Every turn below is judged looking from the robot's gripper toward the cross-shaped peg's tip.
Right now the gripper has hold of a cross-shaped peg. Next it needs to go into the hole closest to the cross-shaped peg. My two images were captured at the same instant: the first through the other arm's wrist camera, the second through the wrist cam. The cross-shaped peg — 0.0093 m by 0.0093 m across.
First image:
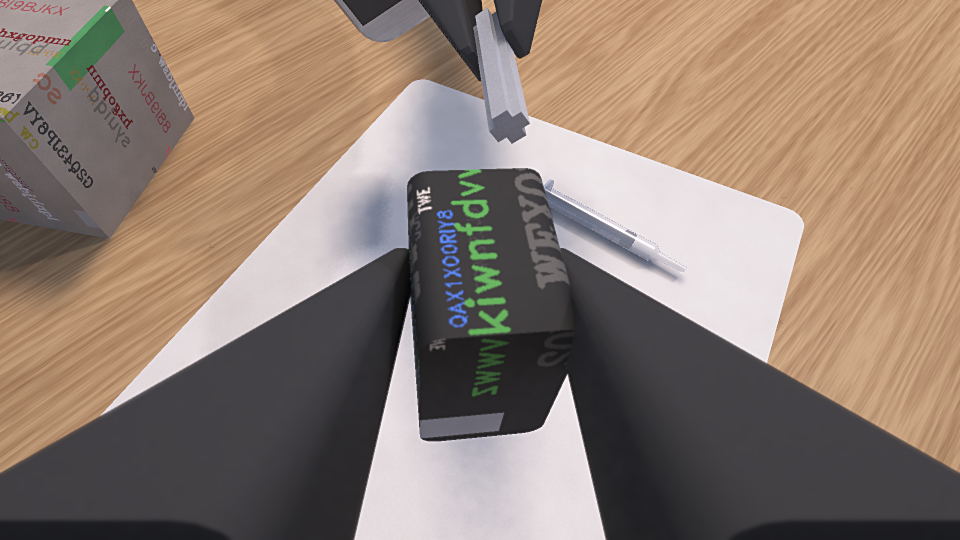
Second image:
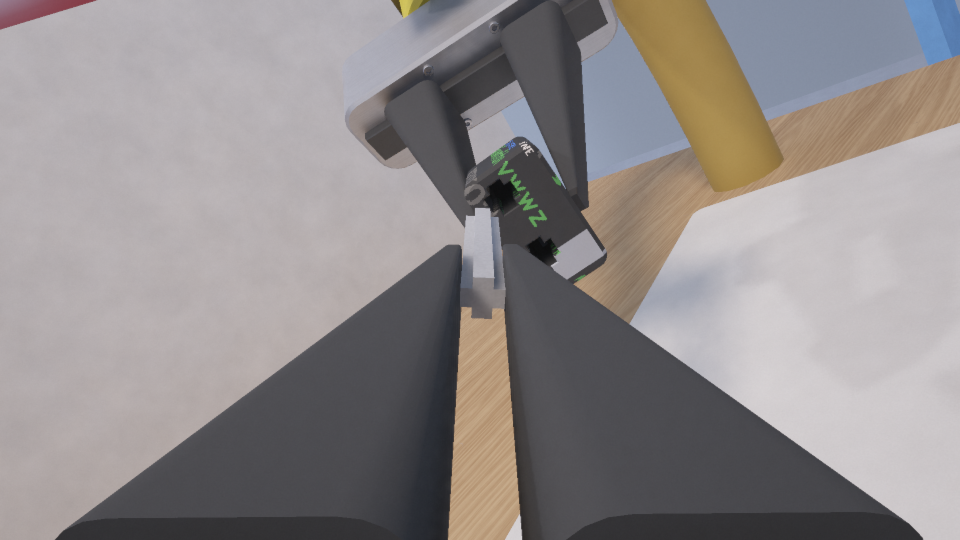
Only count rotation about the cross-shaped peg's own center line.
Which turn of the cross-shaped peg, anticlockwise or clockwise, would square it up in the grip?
Anticlockwise
